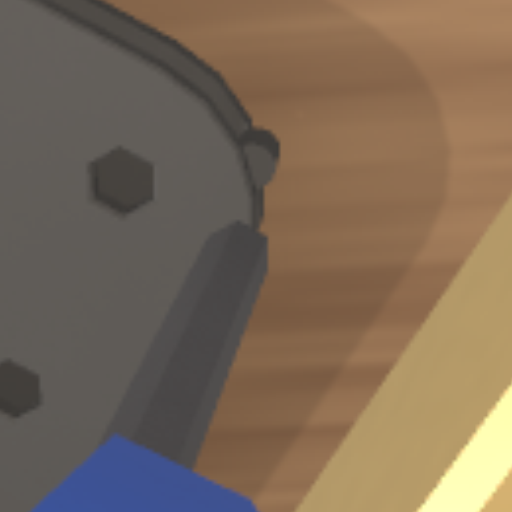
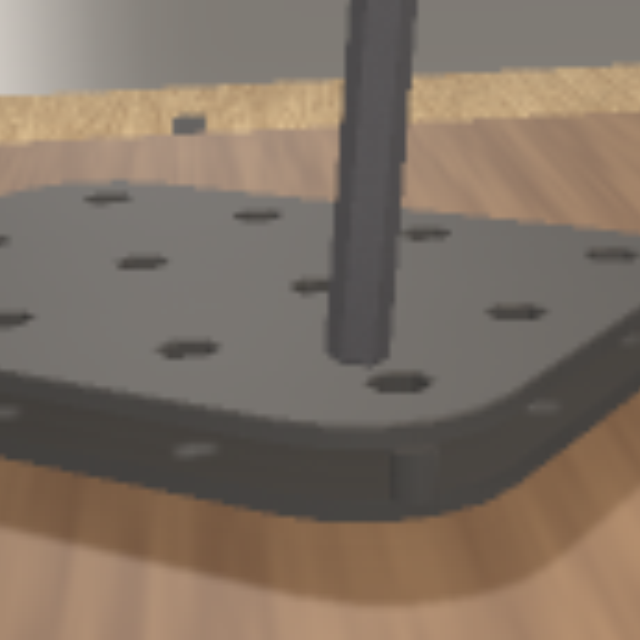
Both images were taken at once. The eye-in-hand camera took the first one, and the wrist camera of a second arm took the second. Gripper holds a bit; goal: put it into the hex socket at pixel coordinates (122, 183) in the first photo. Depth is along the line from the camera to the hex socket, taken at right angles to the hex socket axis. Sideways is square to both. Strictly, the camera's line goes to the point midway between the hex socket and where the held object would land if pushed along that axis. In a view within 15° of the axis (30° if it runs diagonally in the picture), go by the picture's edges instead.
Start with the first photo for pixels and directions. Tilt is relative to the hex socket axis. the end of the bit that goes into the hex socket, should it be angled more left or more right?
left
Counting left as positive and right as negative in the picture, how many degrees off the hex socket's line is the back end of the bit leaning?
3°
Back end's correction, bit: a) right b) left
a
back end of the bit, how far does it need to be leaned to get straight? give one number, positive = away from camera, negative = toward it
+5°
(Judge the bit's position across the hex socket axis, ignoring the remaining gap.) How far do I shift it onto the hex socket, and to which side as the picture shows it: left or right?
13.6 mm to the left
